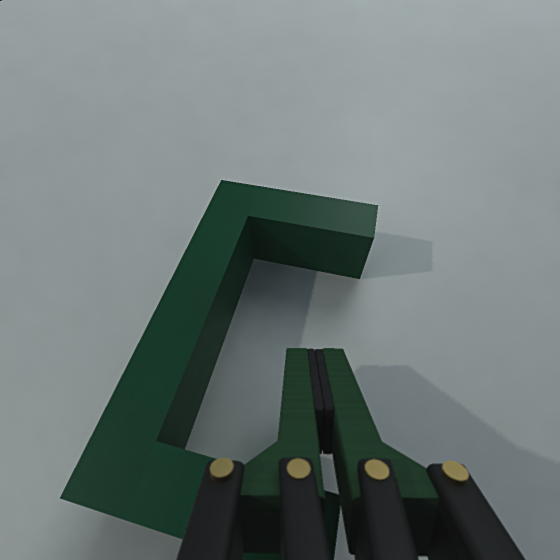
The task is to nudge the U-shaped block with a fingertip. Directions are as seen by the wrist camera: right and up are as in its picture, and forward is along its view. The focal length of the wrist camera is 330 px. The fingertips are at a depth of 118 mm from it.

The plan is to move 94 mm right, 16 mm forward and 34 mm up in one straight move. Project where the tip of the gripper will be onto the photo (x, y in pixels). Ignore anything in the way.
(540, 273)

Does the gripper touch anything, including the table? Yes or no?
No
